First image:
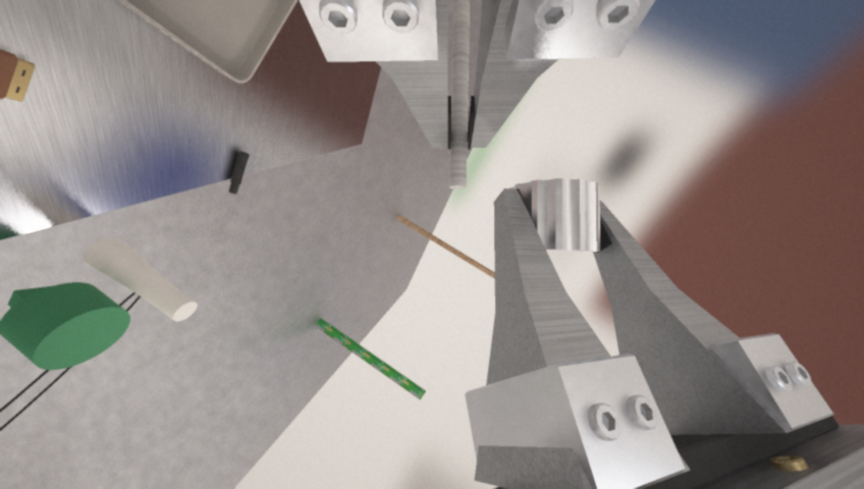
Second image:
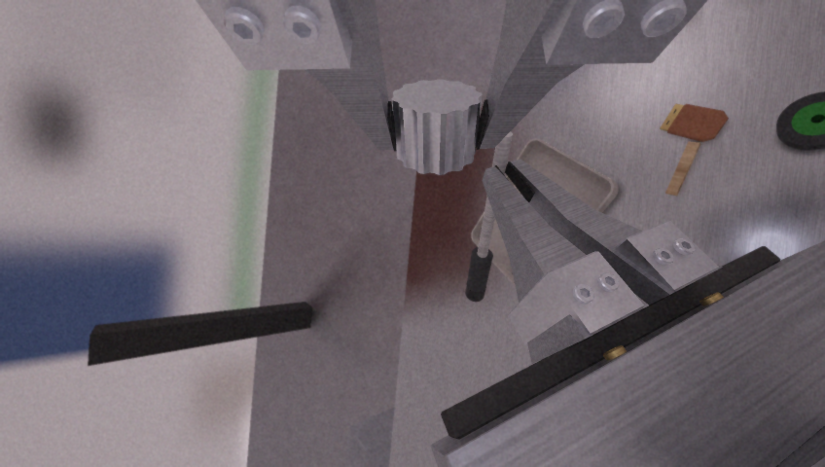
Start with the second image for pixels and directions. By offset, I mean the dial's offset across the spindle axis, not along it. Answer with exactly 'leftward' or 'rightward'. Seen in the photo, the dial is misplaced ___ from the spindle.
leftward
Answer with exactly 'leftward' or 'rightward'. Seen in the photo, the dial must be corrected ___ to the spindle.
rightward
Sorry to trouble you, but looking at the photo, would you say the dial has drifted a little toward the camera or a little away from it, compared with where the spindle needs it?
toward
